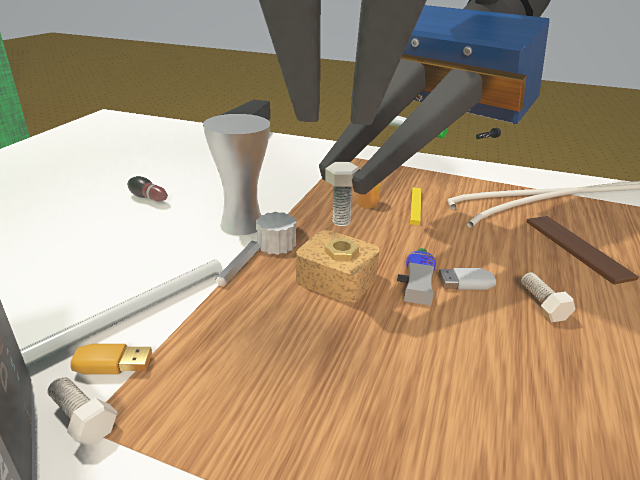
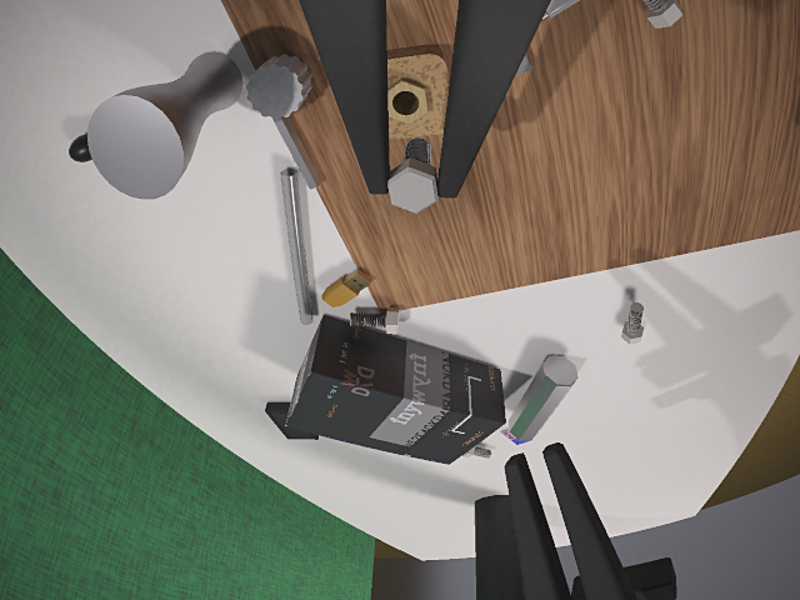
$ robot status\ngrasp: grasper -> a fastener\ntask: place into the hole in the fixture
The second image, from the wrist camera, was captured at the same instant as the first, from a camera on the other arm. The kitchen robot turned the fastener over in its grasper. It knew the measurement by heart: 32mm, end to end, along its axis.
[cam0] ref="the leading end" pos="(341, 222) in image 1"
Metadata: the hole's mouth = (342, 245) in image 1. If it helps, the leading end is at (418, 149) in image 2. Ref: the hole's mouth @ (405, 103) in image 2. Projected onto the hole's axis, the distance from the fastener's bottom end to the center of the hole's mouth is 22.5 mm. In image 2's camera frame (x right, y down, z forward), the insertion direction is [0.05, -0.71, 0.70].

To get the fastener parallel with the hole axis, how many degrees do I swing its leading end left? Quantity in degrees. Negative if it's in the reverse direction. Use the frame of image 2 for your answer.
2.7

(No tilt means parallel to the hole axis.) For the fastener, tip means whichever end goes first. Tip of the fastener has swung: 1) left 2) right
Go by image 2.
2

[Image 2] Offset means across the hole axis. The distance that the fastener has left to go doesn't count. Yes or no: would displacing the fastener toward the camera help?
Yes

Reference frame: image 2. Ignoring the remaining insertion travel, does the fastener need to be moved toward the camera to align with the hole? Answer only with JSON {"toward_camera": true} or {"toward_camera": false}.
{"toward_camera": true}

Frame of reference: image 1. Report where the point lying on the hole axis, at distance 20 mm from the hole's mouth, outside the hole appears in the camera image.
(344, 216)

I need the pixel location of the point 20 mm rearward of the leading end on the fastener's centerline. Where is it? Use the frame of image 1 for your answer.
(342, 188)

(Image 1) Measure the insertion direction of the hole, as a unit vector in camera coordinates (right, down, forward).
[-0.04, 0.86, 0.51]

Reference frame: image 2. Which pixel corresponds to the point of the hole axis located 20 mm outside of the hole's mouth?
(403, 120)

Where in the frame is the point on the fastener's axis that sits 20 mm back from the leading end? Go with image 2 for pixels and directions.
(415, 174)

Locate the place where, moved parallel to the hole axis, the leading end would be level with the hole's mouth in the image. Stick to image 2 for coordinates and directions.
(419, 126)

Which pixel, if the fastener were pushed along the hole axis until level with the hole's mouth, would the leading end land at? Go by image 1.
(339, 256)
